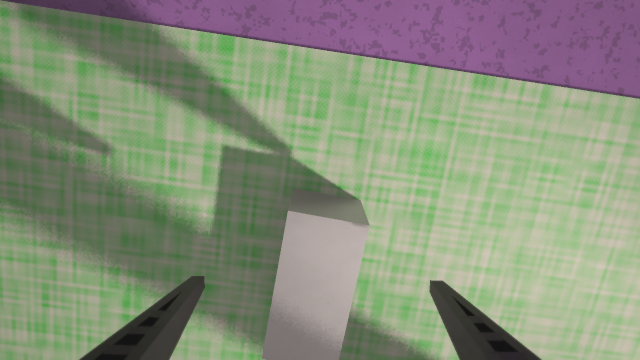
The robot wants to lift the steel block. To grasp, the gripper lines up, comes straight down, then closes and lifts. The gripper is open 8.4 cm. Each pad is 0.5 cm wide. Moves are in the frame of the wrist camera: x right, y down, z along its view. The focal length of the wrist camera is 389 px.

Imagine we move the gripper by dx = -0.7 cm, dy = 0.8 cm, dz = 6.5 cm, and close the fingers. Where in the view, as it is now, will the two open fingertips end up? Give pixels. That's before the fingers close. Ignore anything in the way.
[226, 265] and [381, 268]

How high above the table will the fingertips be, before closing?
0.5 cm

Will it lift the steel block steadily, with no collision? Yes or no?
Yes
